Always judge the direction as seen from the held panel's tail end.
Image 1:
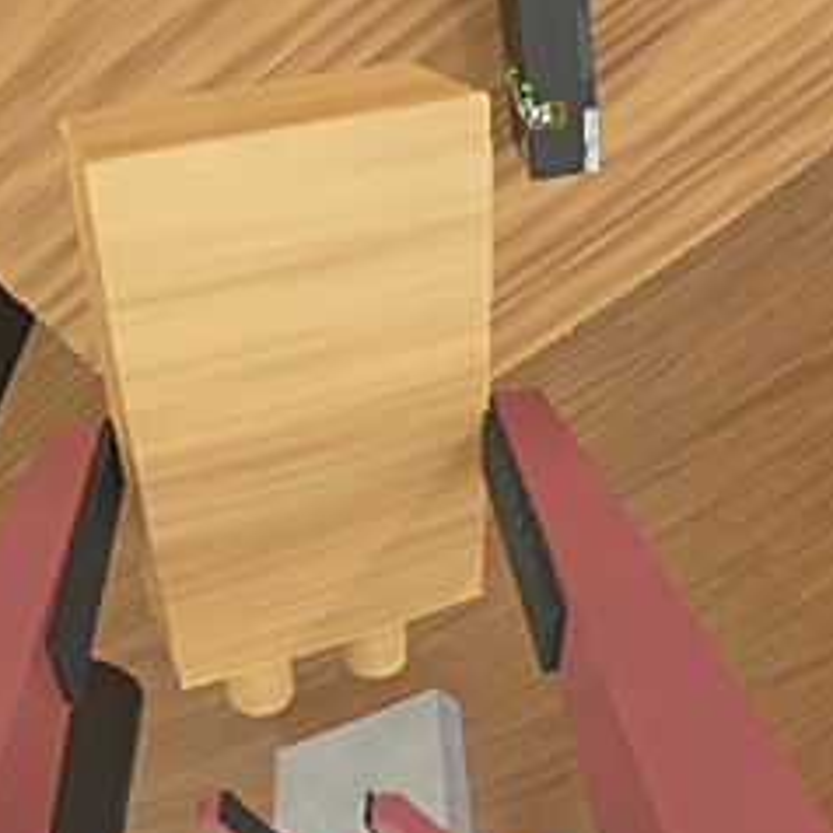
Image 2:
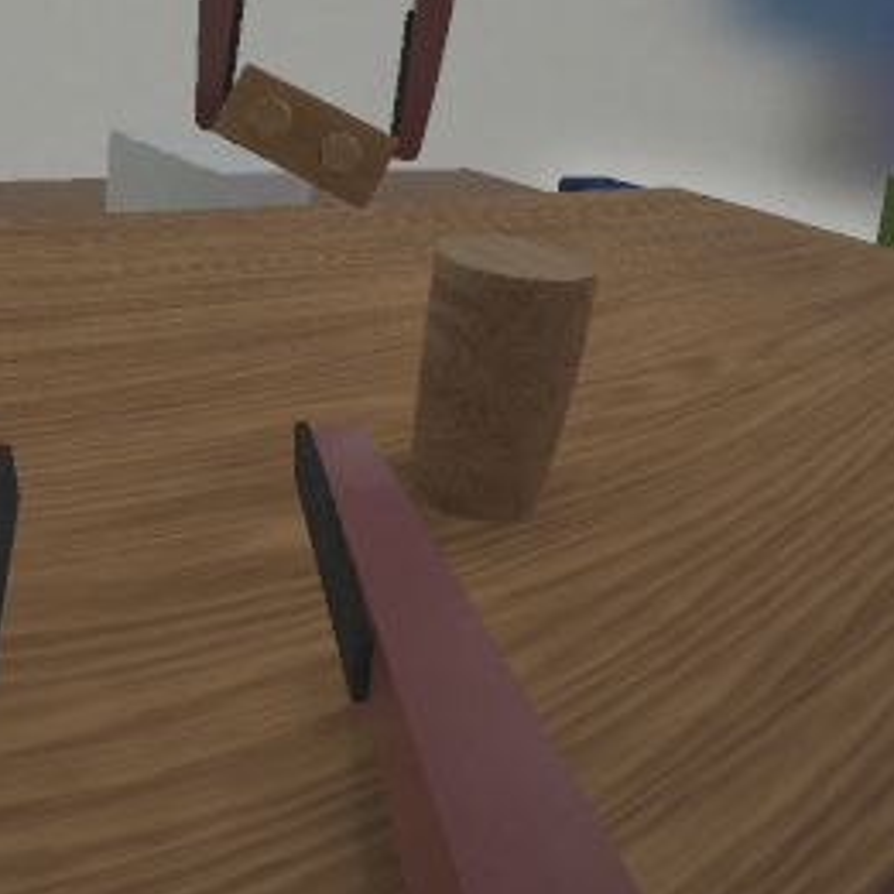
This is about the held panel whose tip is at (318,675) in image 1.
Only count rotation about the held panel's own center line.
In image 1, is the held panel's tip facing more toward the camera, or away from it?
away
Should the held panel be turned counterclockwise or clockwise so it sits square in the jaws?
clockwise
